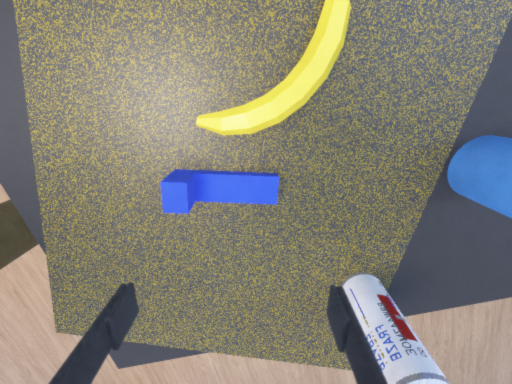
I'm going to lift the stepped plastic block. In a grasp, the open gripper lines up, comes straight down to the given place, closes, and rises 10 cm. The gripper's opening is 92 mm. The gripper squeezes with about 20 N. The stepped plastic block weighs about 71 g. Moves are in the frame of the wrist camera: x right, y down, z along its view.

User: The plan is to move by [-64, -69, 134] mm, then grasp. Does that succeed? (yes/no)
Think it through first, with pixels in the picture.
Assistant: Open fingertips: [137, 174] and [227, 175]
Their height above the table: 27 mm
Way in: clear.
The fingers overlap it by 19 mm from their tips.
Width at the pads: 24 mm
Once gripped, the pads press on it head-on.
Weight: about 71 g
Center of mass: [211, 188], 34 mm horizontally from the middle of where it's gripped
The pads can hold that.
Answer: yes
